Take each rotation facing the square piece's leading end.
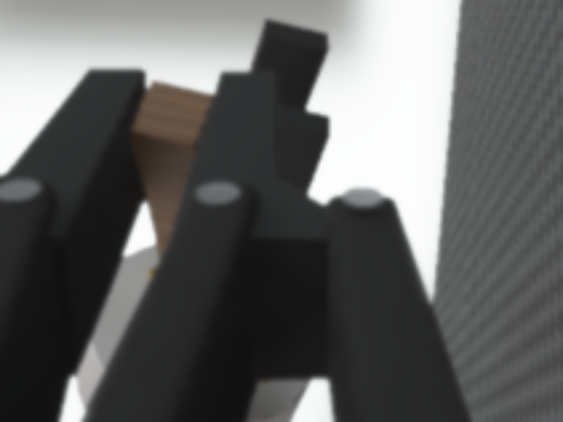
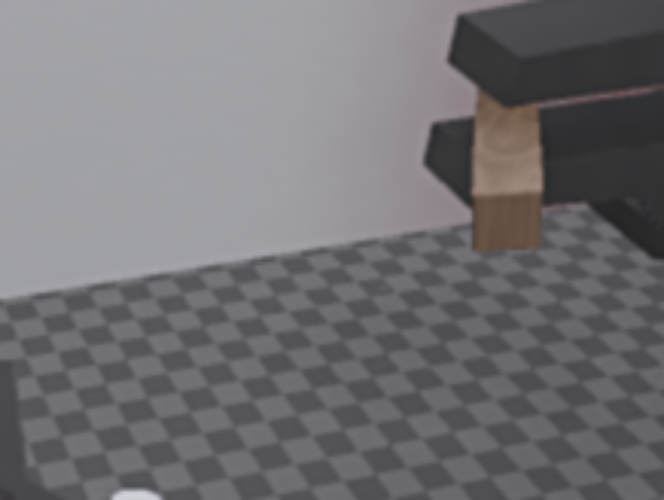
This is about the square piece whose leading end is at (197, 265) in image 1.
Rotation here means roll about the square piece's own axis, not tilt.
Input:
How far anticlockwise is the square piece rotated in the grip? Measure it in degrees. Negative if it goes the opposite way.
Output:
13
